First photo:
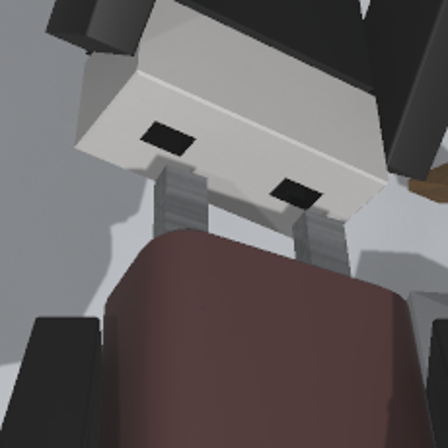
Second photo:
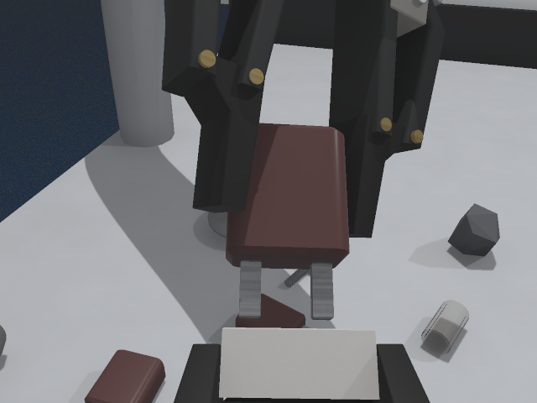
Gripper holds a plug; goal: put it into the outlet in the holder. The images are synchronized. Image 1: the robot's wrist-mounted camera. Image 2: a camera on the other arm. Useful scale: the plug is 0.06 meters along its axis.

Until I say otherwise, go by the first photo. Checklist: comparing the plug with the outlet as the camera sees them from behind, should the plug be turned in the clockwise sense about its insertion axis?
Yes
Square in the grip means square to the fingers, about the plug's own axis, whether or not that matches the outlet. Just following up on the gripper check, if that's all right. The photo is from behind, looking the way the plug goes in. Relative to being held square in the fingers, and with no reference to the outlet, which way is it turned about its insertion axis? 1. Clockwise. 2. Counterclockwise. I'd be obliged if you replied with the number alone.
1
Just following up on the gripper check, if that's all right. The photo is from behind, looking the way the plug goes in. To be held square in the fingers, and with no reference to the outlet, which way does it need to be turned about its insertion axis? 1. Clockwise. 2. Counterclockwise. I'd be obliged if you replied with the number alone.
2
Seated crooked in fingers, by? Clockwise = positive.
+26°
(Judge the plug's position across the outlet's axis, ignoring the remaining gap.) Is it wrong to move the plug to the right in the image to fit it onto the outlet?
Yes
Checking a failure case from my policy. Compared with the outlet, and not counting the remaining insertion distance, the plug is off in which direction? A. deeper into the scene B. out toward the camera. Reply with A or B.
A
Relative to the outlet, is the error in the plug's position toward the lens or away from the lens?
Away from the lens
